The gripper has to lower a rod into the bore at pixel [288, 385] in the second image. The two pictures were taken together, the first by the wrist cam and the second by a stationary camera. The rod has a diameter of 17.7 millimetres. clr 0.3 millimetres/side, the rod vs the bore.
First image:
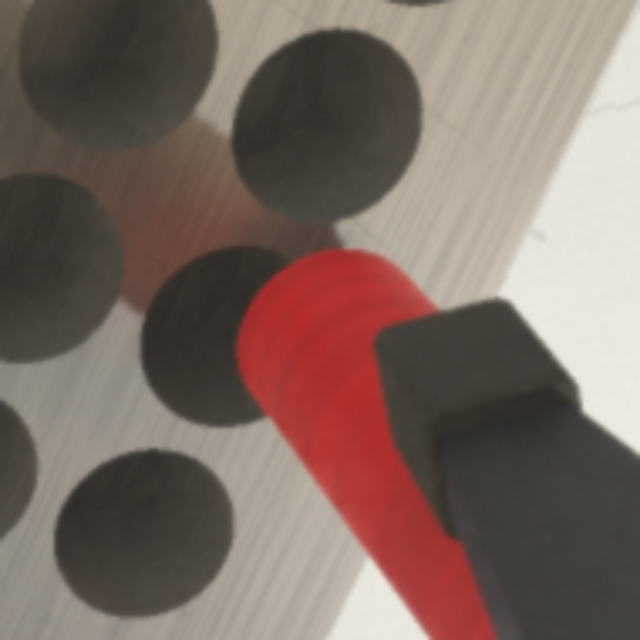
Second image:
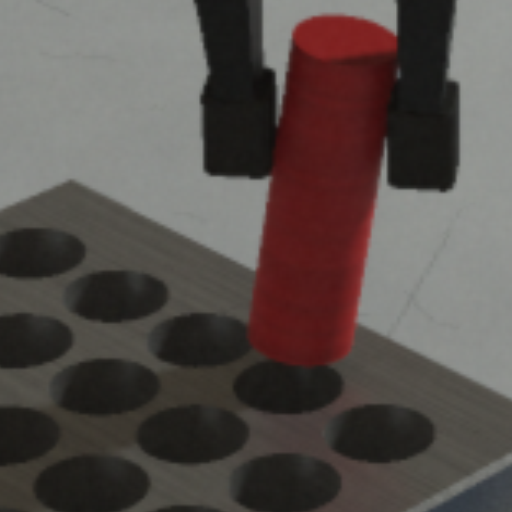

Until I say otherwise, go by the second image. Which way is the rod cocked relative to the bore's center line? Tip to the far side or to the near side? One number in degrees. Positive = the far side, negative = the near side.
1
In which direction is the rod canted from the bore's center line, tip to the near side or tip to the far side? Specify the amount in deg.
1° to the far side
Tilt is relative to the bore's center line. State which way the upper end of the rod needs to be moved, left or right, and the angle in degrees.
Left, 8 degrees
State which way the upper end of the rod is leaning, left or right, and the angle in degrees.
Right, 8 degrees
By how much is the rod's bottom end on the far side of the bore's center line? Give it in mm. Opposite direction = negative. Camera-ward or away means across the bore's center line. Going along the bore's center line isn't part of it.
7.5
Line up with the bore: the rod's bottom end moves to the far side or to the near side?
Near side
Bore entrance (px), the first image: (233, 338)
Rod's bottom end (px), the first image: (329, 336)
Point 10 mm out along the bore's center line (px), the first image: (266, 374)
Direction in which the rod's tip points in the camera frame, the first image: [-0.18, -0.48, 0.86]
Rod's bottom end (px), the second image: (299, 337)
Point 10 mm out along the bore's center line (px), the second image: (288, 334)
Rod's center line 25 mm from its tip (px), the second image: (319, 211)
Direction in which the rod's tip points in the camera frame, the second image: [-0.21, 0.88, 0.43]
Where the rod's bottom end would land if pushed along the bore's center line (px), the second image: (299, 362)
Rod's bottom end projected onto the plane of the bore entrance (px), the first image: (311, 319)
